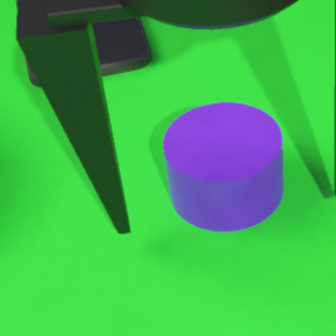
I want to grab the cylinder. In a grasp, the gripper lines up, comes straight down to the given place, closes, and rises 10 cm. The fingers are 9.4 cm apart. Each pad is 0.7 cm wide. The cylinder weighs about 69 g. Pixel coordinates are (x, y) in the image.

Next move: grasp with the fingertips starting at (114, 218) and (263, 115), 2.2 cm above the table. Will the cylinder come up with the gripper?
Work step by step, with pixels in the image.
Way in: clear.
The fingers overlap it by 1.0 cm from their tips.
Width at the pads: 5.4 cm
Once gripped, the pads press on it about 5° from head-on.
Weight: about 69 g
Center of mass: (224, 165), 0.7 cm horizontally from the middle of where it's gripped
The pads can hold that.
Answer: Yes.
